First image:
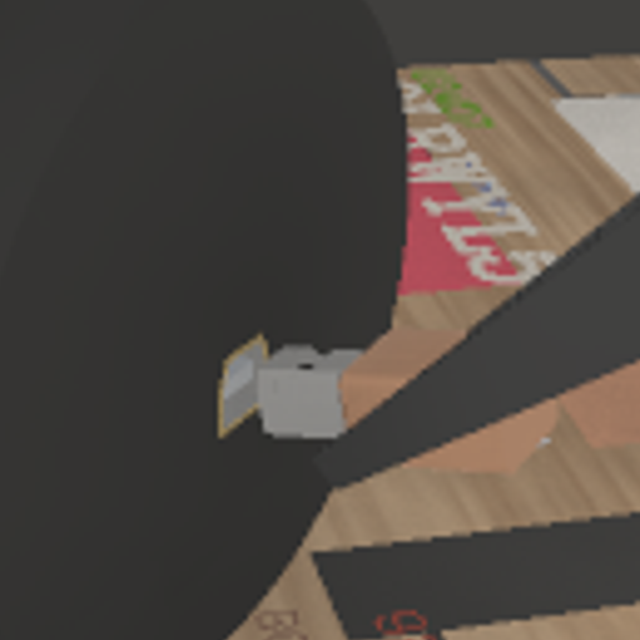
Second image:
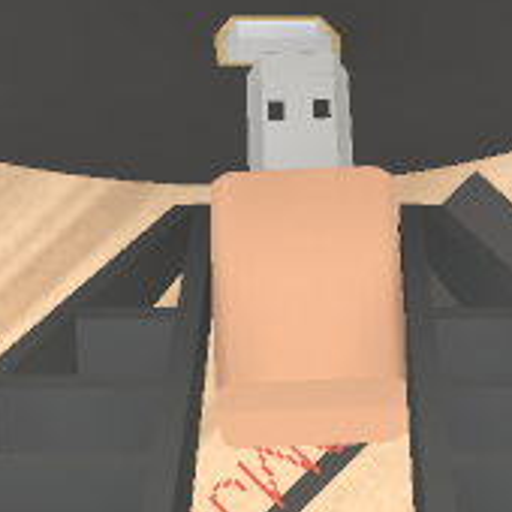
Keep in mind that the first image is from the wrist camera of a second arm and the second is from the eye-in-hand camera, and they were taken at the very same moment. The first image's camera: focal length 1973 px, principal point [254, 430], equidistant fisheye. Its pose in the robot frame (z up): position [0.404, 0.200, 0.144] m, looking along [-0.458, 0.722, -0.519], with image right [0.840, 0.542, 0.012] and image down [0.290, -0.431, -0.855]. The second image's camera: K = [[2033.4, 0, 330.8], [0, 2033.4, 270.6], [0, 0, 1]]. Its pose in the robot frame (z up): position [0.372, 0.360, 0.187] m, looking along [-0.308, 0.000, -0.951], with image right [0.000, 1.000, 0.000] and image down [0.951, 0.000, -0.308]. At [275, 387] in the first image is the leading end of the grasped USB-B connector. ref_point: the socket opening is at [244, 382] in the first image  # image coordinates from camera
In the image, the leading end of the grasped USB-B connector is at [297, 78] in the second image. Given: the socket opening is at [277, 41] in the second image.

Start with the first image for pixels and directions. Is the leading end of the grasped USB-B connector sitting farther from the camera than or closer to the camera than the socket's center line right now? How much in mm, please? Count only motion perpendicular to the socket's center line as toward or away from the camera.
farther, 1.5 mm
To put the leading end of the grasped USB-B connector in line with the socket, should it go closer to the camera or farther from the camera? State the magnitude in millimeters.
closer, 1.5 mm
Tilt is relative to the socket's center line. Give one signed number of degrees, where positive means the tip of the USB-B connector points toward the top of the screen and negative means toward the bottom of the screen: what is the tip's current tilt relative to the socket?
-12
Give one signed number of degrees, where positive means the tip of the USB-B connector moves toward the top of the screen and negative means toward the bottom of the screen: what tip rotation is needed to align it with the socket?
12
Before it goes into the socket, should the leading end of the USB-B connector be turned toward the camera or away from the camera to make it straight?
toward
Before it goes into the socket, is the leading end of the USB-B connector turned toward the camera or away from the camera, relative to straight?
away
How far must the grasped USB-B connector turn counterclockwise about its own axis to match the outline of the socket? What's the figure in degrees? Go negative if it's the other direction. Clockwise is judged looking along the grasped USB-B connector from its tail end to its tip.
0
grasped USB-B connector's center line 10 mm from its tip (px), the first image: [356, 392]
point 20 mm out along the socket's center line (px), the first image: [405, 436]
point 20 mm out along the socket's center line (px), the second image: [275, 279]
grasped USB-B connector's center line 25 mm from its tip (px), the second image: [309, 353]
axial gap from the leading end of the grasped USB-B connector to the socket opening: 3.0 mm
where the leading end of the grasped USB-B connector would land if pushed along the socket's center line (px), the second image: [297, 43]
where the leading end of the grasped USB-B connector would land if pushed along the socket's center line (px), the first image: [252, 379]
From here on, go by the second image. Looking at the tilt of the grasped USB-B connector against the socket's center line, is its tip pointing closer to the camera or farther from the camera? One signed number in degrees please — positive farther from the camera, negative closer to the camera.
+13
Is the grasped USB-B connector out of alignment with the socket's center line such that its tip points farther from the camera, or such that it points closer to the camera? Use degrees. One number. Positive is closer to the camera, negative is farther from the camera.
-13
